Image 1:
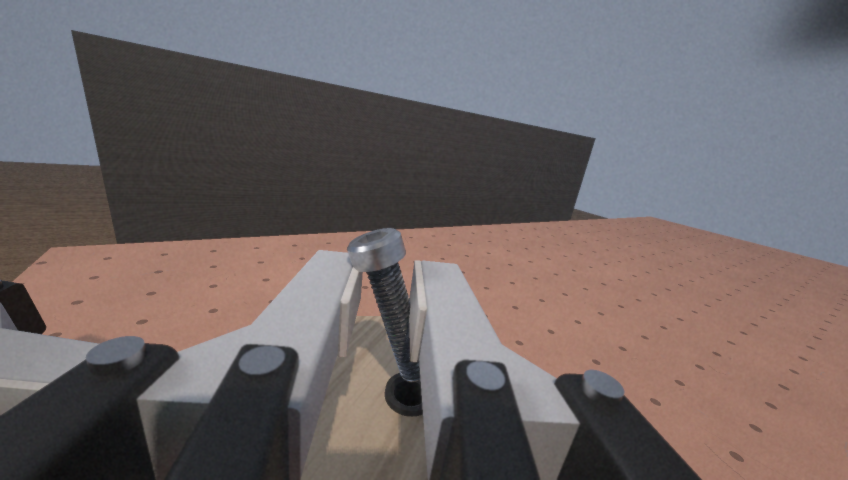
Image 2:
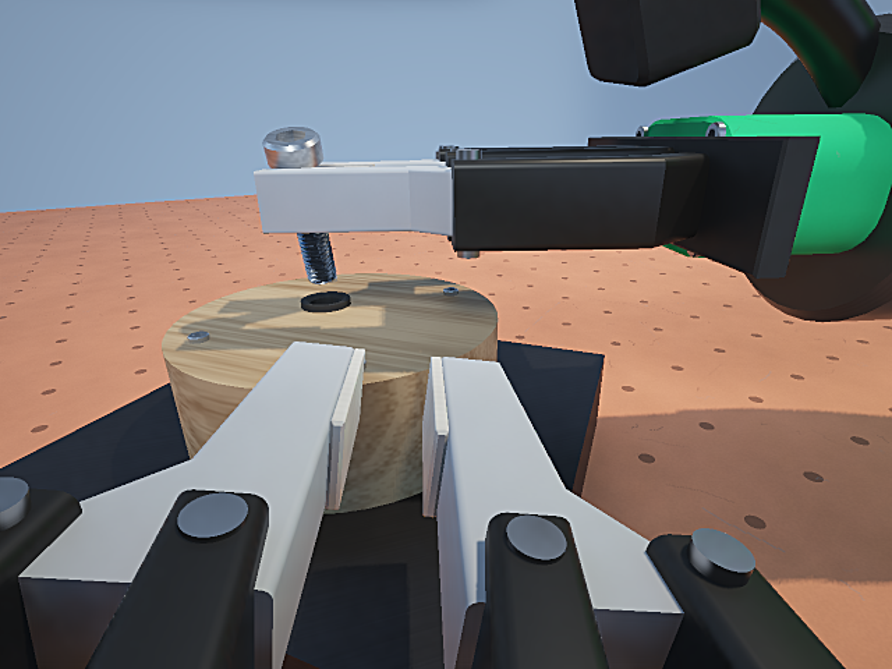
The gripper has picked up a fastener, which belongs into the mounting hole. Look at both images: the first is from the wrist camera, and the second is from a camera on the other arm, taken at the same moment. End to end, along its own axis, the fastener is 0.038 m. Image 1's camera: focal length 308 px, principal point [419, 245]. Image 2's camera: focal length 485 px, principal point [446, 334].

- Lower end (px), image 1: [415, 371]
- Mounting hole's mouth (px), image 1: [410, 389]
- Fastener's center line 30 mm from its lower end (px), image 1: [383, 269]
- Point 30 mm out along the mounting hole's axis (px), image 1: [425, 291]
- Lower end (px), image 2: [322, 276]
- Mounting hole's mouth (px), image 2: [325, 298]
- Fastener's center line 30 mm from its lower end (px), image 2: [298, 171]
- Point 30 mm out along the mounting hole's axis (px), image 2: [312, 185]
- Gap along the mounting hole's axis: 6.1 mm
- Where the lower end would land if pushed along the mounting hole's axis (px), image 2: [325, 297]
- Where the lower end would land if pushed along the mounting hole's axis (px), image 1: [412, 389]
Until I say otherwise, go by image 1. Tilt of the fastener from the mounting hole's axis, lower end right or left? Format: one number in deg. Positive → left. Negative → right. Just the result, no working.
-21
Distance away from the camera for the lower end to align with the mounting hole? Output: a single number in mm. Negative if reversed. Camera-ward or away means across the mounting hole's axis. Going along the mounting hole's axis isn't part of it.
-0.4
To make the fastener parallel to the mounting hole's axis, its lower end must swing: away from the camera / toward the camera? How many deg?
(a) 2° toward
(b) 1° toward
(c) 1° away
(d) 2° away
a
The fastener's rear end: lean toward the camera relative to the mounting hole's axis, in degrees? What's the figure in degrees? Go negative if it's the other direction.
2
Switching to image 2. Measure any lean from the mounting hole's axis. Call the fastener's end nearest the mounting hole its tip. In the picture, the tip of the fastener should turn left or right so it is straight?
left
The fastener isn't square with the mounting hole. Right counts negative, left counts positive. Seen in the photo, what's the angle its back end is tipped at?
5°
